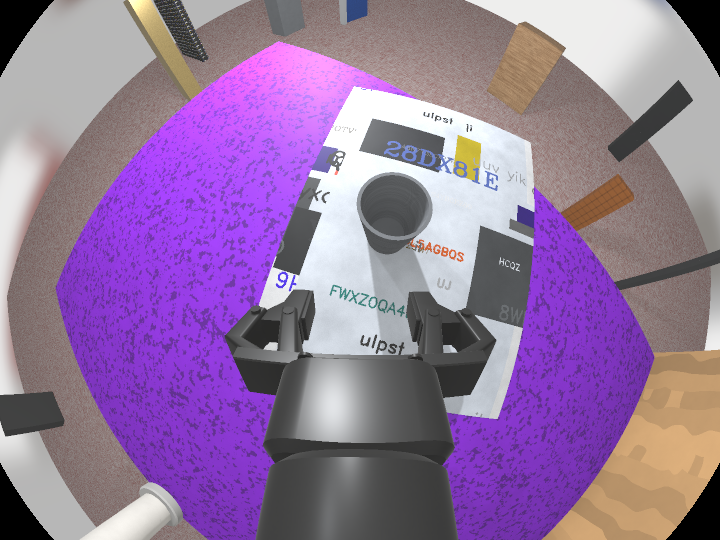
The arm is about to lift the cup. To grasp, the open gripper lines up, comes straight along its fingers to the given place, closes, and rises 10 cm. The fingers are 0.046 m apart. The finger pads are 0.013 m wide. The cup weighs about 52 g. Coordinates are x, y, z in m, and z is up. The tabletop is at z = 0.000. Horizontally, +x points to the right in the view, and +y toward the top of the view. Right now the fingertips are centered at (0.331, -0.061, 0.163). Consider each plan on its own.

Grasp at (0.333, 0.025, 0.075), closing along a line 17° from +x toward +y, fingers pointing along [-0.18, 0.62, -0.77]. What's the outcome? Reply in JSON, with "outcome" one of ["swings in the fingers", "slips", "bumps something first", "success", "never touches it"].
{"outcome": "success"}

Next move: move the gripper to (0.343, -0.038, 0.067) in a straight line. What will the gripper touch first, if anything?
Nothing

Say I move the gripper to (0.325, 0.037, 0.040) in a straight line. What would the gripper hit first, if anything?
The cup

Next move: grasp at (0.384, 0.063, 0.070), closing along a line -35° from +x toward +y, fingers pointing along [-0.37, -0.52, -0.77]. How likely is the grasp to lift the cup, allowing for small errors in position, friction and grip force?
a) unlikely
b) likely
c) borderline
a

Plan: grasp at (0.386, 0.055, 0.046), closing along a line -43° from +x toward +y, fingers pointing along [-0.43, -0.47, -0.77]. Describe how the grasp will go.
A finger catches its edge, and pushes it aside.

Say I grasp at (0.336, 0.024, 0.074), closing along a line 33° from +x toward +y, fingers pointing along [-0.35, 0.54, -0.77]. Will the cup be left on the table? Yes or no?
No
